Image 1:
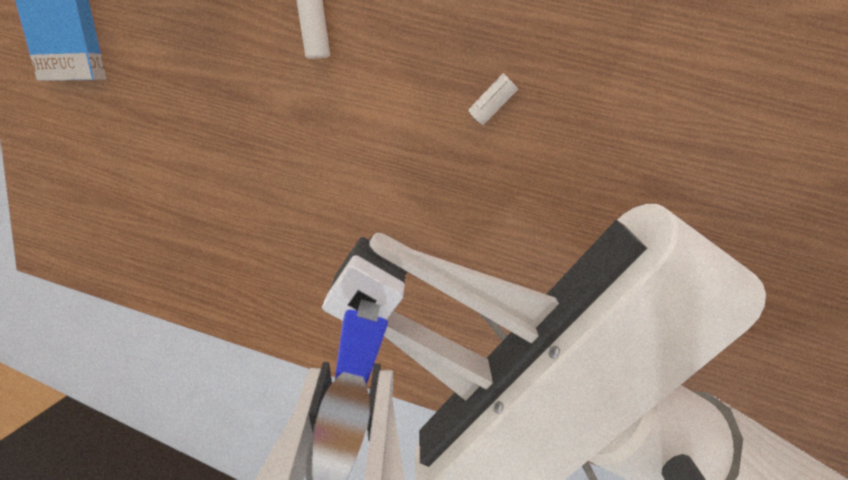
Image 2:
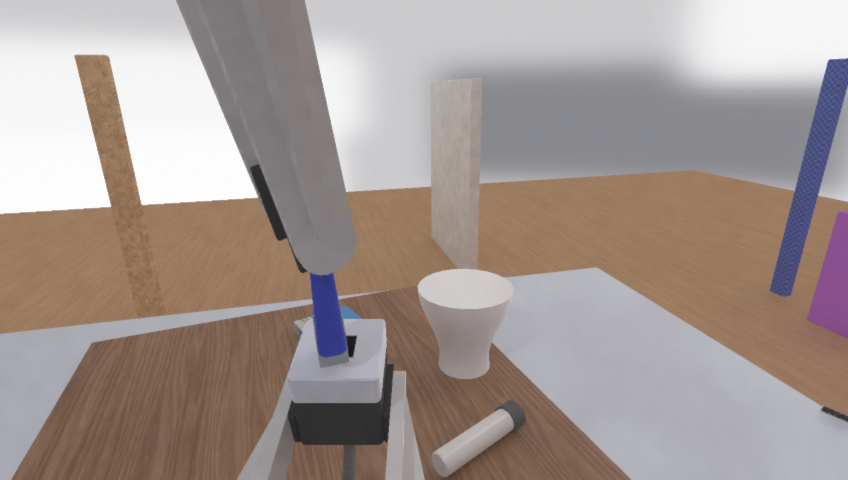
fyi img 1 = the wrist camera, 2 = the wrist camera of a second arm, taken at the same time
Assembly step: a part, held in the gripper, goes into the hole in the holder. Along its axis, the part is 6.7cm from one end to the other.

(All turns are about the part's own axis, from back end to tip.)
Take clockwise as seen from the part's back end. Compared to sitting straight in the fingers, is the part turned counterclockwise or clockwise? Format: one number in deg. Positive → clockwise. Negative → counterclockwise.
+16

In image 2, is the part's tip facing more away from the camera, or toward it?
Away
